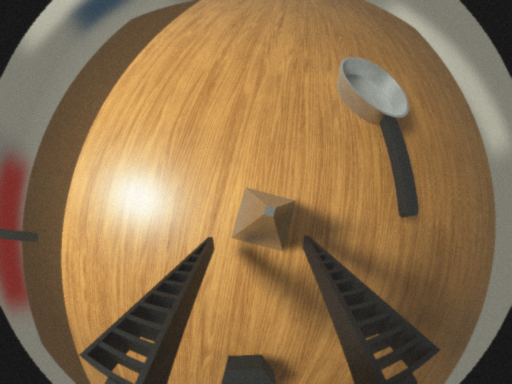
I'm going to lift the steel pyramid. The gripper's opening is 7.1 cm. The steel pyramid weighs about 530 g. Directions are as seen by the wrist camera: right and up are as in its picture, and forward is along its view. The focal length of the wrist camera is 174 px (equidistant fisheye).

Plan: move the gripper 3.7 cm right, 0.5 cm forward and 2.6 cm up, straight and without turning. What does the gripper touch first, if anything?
The steel pyramid

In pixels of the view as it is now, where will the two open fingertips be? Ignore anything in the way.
[260, 210] and [343, 207]

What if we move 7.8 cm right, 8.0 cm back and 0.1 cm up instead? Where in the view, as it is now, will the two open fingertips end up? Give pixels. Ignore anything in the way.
[367, 291] and [449, 256]

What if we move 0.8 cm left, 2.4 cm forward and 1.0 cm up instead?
[211, 225] and [288, 225]
